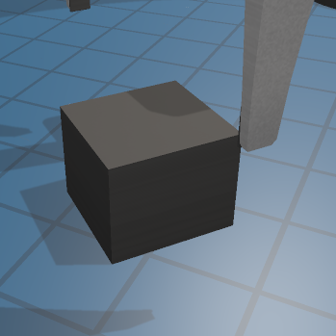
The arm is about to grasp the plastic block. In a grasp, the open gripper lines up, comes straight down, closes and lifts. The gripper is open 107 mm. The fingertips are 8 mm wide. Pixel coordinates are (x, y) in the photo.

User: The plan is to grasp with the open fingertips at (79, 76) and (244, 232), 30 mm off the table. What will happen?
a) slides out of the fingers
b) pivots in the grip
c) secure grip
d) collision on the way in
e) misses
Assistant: c
